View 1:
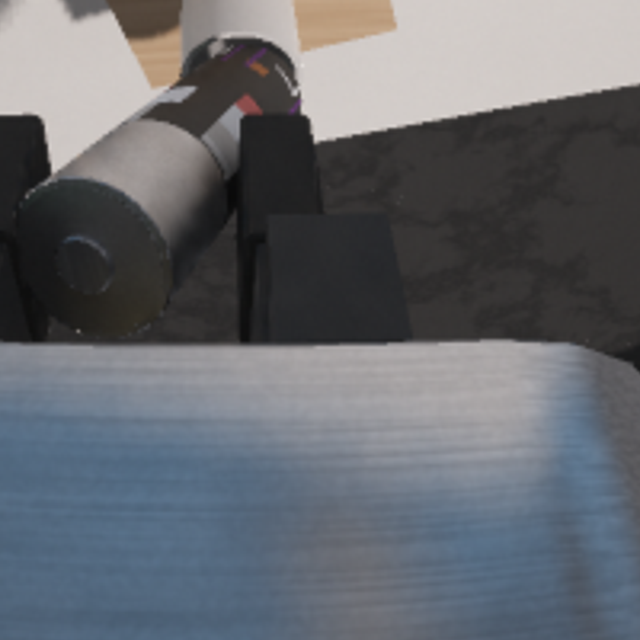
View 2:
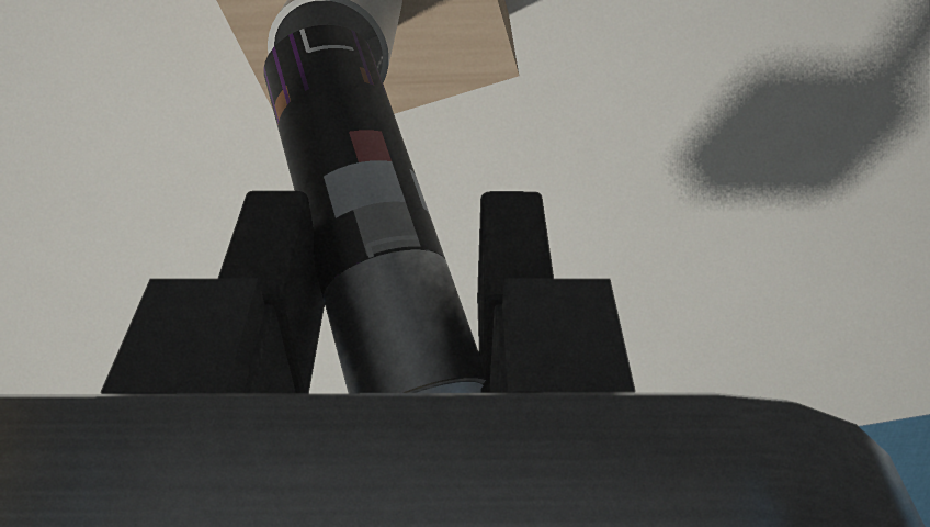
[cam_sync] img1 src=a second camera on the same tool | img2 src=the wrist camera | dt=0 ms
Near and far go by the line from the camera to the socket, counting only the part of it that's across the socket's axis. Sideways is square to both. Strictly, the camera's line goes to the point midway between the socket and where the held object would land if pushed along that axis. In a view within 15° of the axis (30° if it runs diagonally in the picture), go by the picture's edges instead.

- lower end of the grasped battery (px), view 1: (248, 98)
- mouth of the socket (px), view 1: (241, 78)
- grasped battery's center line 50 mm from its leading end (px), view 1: (150, 197)
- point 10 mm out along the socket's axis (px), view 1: (243, 115)
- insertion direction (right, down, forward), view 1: [-0.02, -0.77, 0.64]
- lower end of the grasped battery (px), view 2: (318, 65)
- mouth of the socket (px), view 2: (328, 55)
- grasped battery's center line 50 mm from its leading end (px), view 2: (389, 292)
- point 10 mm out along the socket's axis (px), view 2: (320, 74)
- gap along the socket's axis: 5.5 mm
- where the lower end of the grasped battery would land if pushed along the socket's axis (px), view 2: (323, 55)
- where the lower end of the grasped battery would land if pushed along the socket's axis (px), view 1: (246, 78)
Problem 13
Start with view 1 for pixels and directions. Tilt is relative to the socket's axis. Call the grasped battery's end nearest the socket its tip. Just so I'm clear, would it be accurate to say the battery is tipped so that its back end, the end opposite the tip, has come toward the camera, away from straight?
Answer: Yes
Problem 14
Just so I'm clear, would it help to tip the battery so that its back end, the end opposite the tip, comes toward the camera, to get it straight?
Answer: No
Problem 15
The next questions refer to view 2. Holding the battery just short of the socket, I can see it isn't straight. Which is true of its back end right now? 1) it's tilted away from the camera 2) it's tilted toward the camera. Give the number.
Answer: 1
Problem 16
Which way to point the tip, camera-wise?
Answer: Away from the camera.
